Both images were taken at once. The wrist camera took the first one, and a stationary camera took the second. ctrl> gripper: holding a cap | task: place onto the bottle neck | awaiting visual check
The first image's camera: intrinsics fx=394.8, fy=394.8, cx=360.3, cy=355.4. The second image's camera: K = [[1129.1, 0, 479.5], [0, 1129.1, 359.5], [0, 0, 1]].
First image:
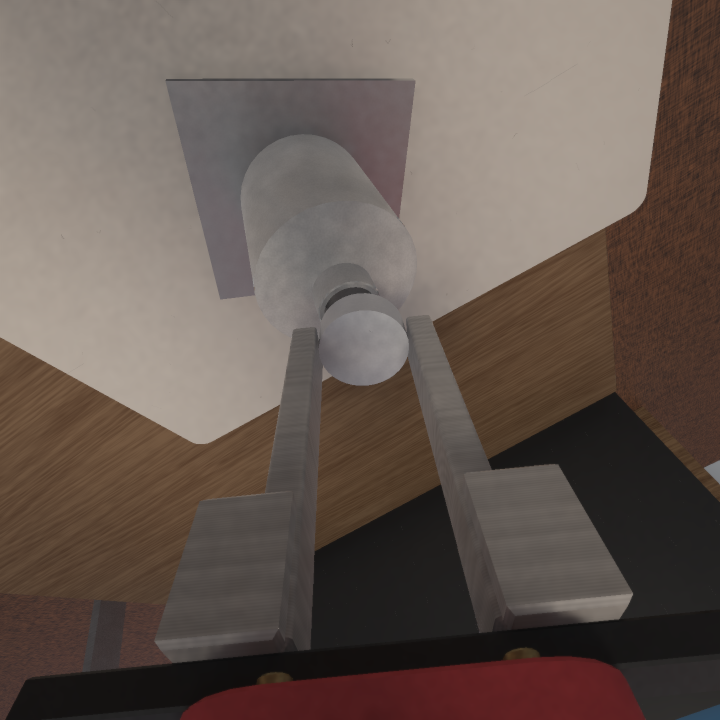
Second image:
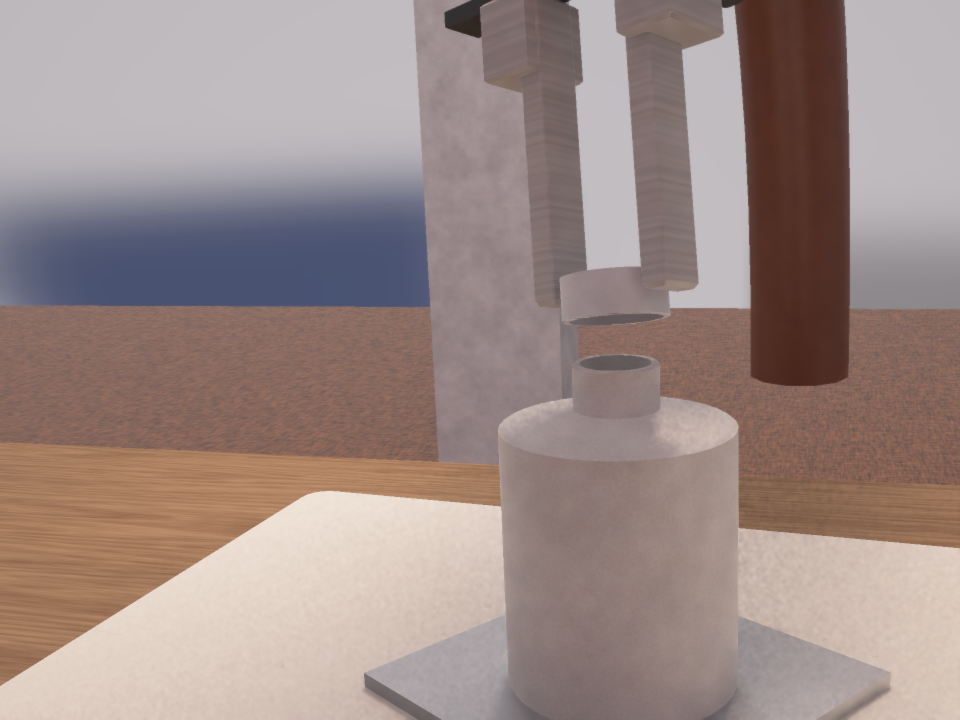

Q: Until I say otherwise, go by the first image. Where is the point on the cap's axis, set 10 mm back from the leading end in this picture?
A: (363, 345)

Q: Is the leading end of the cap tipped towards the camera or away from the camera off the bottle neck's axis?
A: Away

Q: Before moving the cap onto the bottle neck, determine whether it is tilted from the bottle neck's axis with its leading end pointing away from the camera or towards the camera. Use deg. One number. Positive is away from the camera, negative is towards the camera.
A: 14

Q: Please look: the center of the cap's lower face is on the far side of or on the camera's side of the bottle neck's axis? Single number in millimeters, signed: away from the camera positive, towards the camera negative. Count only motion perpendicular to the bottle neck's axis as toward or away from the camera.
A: 1

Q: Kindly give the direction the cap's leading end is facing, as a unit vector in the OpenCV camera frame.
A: [-0.05, -0.57, 0.82]

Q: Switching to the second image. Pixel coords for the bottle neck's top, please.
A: (615, 362)

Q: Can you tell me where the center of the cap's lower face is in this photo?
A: (616, 319)

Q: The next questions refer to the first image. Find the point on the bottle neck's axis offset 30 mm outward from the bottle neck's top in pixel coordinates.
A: (372, 361)

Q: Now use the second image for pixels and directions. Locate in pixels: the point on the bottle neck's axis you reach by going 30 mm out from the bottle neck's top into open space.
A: (613, 263)

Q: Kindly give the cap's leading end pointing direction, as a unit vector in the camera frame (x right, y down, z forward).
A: [0.06, 1.00, -0.08]

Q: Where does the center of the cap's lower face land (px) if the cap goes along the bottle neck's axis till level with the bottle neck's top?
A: (617, 363)

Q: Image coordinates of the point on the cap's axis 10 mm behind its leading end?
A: (614, 286)

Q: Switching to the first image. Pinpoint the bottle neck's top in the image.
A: (350, 309)

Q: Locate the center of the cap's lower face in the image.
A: (362, 331)

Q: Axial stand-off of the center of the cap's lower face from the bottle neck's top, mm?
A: 13 mm

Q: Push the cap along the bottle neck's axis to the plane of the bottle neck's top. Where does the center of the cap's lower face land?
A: (353, 310)

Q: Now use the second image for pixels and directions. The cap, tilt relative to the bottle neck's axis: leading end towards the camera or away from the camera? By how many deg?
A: Towards, 16°

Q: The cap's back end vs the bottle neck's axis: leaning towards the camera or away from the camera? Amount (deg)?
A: Away, 16°
